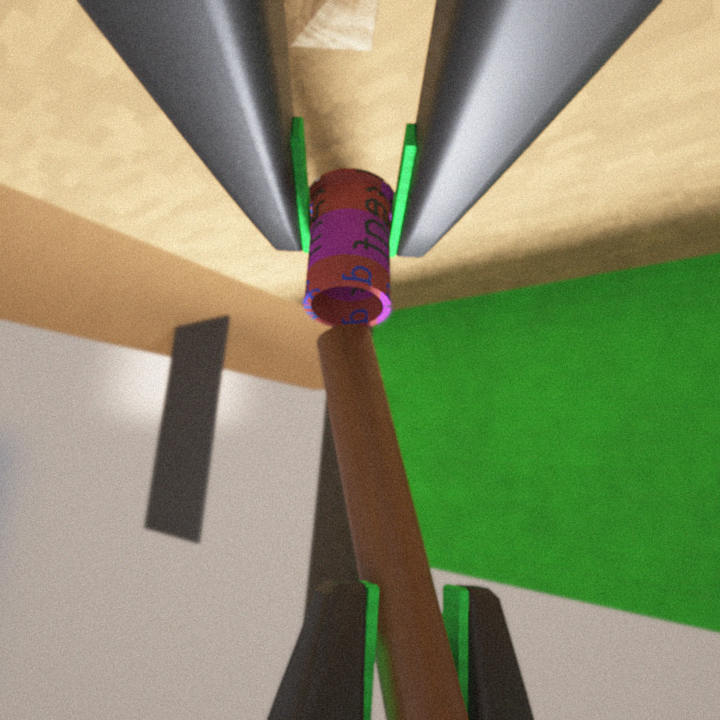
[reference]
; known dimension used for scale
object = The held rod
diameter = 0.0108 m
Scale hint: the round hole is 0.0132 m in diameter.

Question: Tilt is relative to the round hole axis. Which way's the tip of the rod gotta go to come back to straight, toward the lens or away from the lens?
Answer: Toward

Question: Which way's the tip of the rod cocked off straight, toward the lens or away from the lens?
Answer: Away

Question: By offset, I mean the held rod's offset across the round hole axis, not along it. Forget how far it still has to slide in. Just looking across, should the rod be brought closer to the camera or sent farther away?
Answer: closer

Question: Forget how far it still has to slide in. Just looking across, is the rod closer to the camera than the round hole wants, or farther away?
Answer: farther away

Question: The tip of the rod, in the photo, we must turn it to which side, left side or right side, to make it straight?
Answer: right

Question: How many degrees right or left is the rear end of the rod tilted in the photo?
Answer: 13° right.

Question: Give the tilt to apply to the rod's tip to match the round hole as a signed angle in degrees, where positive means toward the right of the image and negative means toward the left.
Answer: +13°
